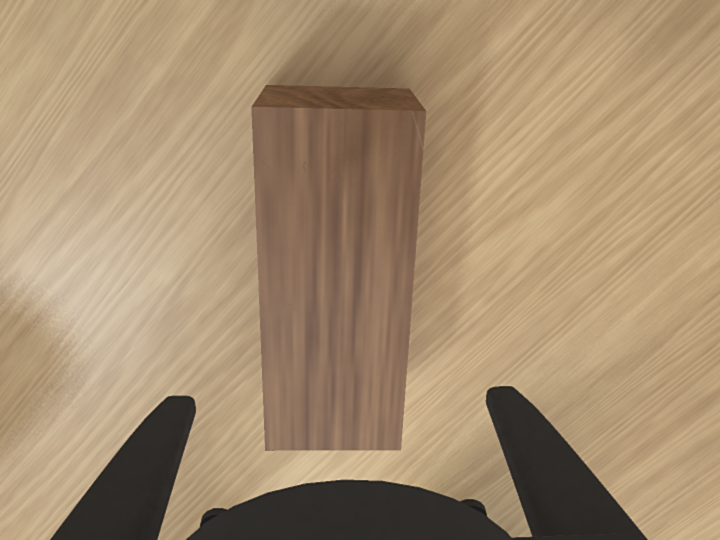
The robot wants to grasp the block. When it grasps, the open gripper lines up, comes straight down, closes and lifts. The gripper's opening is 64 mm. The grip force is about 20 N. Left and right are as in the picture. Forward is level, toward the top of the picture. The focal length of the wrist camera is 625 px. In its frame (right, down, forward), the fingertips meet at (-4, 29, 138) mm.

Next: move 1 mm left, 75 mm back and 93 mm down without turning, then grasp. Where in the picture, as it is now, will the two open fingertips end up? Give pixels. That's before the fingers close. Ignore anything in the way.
(258, 417) and (416, 412)

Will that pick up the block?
No
